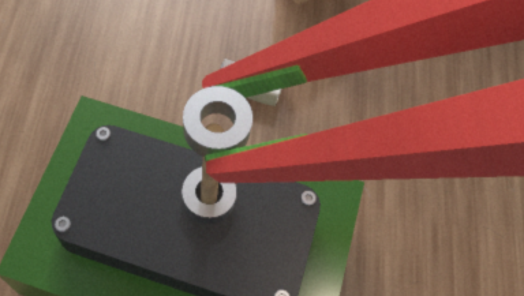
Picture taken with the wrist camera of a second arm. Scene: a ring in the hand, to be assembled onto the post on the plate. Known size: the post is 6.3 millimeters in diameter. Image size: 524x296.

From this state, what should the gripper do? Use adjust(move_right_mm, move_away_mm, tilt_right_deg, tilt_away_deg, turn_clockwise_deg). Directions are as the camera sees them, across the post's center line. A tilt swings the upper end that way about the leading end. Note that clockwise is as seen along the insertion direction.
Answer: adjust(-0.8, -0.1, 0, 0, 0)
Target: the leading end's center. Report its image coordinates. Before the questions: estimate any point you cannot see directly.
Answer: (216, 129)
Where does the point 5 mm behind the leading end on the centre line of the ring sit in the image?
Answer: (217, 121)
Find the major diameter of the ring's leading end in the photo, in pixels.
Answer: 67 px
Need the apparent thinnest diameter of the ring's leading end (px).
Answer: 60 px
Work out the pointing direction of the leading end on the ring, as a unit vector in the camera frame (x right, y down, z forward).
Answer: [-0.02, 0.48, 0.88]
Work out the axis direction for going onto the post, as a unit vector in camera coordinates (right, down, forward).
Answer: [-0.02, 0.48, 0.88]
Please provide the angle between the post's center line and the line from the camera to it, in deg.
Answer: 26°
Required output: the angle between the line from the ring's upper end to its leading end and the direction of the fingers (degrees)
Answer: 65°
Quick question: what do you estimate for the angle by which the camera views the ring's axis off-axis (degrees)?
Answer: 26°
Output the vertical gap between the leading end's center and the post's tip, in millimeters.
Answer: 1.3 mm
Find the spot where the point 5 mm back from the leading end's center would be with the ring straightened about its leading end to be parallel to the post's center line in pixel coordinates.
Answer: (217, 121)
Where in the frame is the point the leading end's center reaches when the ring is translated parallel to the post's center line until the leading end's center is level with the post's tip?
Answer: (216, 131)
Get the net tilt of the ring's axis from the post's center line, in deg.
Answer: 0°
